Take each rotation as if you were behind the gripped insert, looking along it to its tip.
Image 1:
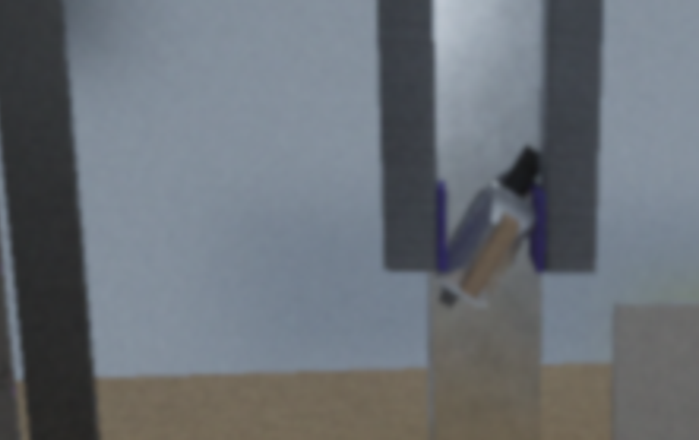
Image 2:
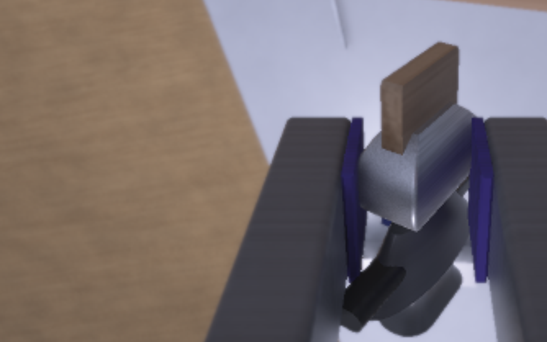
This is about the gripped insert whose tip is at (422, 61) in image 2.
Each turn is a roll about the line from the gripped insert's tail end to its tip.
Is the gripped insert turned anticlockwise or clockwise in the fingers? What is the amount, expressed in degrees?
31.4° anticlockwise
